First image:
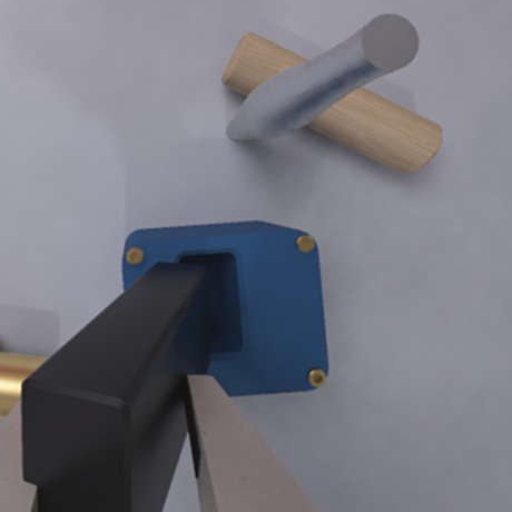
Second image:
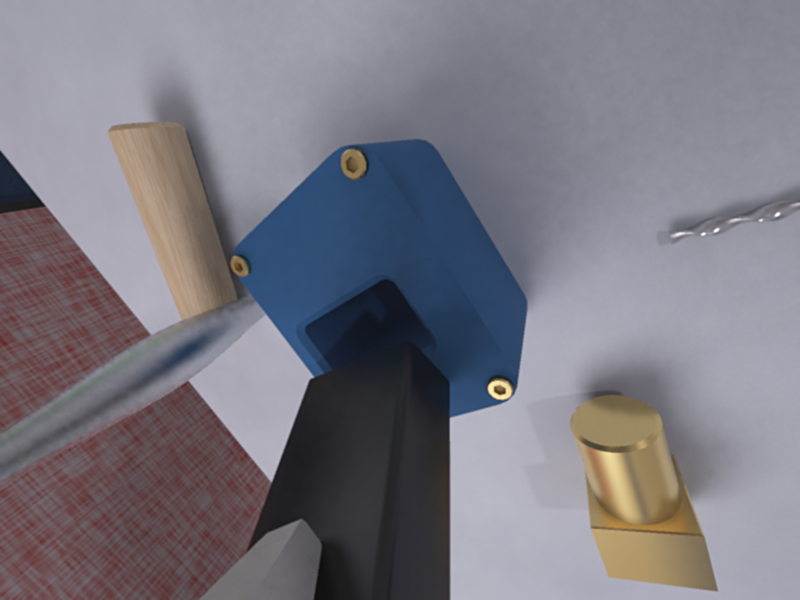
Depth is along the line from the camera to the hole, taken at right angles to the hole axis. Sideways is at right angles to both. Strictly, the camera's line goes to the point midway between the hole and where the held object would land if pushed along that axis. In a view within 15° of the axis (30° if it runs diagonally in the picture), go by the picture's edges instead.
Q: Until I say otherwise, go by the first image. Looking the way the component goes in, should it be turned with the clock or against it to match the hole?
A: Against it
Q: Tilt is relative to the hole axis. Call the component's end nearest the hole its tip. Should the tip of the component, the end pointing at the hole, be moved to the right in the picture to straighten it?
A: No
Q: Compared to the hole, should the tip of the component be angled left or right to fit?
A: Left.
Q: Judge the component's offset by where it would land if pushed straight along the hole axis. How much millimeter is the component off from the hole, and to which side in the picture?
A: 11 mm to the left
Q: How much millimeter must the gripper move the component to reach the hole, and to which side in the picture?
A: 11 mm to the right
